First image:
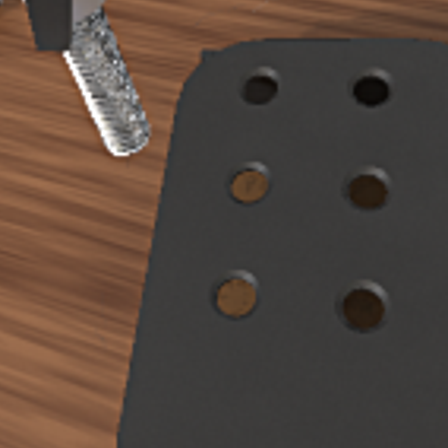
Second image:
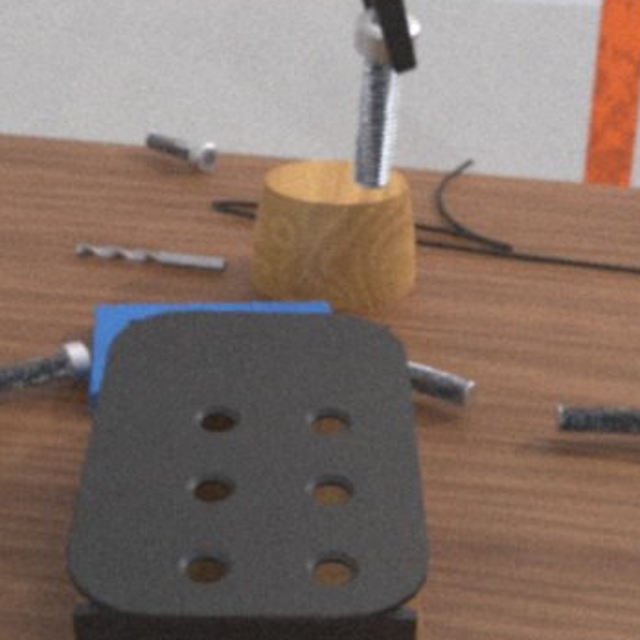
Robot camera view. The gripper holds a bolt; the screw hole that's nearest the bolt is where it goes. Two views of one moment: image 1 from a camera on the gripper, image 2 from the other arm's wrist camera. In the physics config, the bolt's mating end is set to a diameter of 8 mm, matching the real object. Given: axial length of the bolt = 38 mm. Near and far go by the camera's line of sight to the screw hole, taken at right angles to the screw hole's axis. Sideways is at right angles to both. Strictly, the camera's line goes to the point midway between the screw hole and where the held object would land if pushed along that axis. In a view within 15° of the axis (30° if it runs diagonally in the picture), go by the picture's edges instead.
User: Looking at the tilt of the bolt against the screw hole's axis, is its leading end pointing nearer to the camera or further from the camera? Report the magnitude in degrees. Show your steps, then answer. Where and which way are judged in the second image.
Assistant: If it were straight, the bolt would be seen about 64° from end-on
It's seen about 56° from end-on
Its rear end leans 64 - 56 = 8° nearer to the camera, so its leading end points further from the camera
=> 8 degrees further
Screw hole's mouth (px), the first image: [235, 294]
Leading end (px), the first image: [127, 137]
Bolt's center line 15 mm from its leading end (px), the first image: [102, 75]
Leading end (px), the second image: [370, 180]
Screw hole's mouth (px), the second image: [328, 421]
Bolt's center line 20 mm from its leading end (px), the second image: [379, 98]
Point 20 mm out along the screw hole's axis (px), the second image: [331, 349]
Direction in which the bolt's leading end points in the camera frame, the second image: [-0.07, 0.77, 0.64]
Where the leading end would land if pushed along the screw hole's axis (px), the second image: [357, 423]
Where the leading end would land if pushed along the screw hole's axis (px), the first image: [204, 288]
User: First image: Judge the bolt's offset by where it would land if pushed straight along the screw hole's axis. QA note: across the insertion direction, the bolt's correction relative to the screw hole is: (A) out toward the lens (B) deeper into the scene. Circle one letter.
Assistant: A
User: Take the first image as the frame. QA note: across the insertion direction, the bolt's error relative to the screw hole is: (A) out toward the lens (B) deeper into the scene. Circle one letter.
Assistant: B
